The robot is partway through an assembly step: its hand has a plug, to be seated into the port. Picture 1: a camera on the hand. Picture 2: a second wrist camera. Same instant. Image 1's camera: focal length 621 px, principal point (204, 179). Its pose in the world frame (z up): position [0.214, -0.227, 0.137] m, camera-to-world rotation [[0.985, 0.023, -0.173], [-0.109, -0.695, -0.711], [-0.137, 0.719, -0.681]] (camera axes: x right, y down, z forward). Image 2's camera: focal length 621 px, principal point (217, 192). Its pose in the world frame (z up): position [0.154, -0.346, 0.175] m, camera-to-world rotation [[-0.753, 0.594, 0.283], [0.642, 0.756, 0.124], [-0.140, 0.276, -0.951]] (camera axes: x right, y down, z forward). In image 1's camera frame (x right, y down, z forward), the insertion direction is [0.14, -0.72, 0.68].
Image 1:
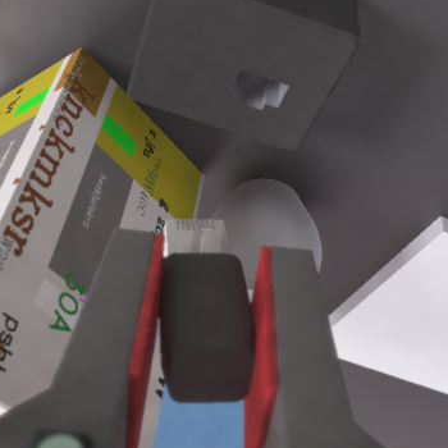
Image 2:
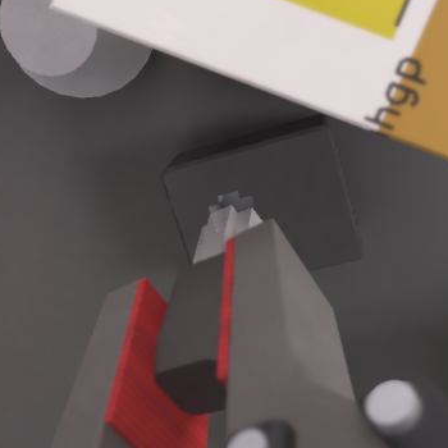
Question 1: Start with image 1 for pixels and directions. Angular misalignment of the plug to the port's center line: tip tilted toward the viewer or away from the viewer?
away

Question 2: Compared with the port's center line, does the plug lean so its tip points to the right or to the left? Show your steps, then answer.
Tip at (193, 232)
30 mm back along its center line: (206, 340)
If it were straight, that would be at (166, 370)
The difference has a component of 35.8 px to the right
At about 6.1 px/mm, that's 35.8 / 6.1 = 5.9 mm
Its back end leans asin(5.9 / 30) = 11° that way, so its tip points to the left
So: left

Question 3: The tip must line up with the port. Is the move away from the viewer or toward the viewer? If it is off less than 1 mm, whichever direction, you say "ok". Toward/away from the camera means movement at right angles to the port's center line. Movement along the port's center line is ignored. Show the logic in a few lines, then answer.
Image 1: tip at (193, 232), port at (259, 89)
Image 2: tip at (235, 228), port at (234, 213)
Let g be the gap along the axis, d the offset away from image 1's camera, and s the offset to the right in image 1
s ≈ -9.4 mm
In image 1 it looks 29.7 mm out along the axis: 0.62 g + 0.79 d + 0.04 s = 29.7
In image 2 it looks 2.6 mm out along the axis: 0.33 g - 0.63 d + 0.7 s = 2.6
Solving: g = 40.2 mm, d = 6.5 mm
So: toward

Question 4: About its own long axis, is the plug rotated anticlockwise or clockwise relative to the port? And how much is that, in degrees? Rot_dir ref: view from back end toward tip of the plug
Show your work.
Across its tip, its midline runs from (164, 231) to (221, 232)
Matched to the port, that would run from (165, 226) to (220, 237)
So it's rolled about 12° anticlockwise
So: anticlockwise, 12°

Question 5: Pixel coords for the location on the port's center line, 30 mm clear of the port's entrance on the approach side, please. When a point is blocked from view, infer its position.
(248, 180)

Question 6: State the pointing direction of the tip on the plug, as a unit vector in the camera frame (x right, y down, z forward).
[-0.09, -0.51, 0.86]

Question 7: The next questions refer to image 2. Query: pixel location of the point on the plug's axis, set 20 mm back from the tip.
(220, 302)

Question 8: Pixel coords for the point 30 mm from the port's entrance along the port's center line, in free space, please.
(218, 256)

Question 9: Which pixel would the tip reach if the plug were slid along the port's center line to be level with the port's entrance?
(253, 176)

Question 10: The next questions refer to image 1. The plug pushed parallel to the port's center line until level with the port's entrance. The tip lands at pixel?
(217, 104)
